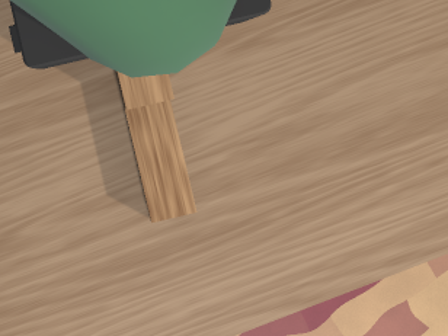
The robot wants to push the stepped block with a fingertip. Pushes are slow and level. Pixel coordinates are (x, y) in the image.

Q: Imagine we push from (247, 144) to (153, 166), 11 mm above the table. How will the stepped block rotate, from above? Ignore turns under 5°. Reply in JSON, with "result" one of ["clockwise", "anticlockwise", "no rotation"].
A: {"result": "clockwise"}
